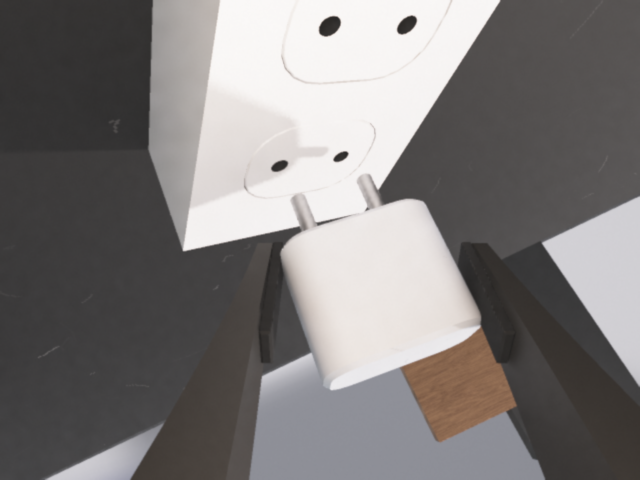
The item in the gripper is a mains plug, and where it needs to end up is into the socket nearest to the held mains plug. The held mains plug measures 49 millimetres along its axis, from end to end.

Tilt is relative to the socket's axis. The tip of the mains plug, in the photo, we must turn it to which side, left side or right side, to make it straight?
left
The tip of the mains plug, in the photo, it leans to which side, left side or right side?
right
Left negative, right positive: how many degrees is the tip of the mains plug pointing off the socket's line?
3°
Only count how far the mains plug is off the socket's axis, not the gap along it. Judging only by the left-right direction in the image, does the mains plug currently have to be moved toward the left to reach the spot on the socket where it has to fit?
Yes
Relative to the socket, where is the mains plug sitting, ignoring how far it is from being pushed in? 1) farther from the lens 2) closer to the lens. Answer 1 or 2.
1
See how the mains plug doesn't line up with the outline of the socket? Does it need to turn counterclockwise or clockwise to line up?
clockwise
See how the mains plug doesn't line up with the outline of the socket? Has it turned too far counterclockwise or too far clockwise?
counterclockwise
